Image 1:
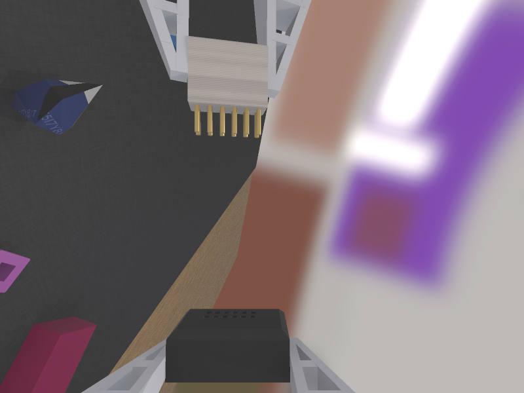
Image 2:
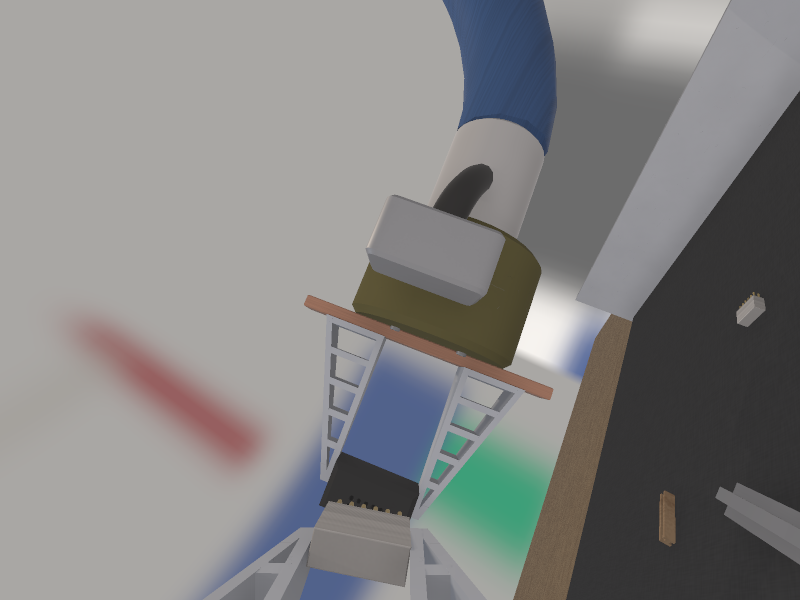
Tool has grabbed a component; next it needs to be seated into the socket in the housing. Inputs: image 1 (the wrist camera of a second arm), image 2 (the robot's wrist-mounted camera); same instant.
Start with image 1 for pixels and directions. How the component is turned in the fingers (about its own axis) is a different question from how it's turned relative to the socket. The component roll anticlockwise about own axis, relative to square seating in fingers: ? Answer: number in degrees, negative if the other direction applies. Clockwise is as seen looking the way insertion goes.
-10.5

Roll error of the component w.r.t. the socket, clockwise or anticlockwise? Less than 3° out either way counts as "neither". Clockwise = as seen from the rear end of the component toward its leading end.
anticlockwise

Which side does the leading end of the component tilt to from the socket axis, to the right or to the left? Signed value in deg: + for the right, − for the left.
+0.4

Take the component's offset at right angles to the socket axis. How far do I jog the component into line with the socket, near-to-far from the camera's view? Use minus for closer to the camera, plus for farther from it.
+25.6 mm

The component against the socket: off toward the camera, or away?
toward the camera

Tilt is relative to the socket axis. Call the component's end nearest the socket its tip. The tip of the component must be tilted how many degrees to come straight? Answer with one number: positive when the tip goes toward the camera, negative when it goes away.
+4.2°

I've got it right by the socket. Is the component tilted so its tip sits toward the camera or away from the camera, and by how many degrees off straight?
Tip away from the camera, 4.2°
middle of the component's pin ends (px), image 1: (228, 134)
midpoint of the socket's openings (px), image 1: (230, 314)
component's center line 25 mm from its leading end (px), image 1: (228, 48)
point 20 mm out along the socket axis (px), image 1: (230, 262)
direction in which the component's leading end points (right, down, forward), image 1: [0.00, 1.00, 0.02]
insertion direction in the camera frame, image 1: [0.00, 1.00, -0.05]
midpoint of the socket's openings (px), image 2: (368, 509)
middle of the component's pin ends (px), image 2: (368, 514)
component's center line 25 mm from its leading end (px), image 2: (358, 557)
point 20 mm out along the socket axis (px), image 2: (362, 532)
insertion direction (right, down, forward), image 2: [0.02, 0.13, 0.99]
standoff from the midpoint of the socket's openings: 62.5 mm
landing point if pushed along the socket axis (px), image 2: (383, 452)
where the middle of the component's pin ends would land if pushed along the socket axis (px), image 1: (226, 353)
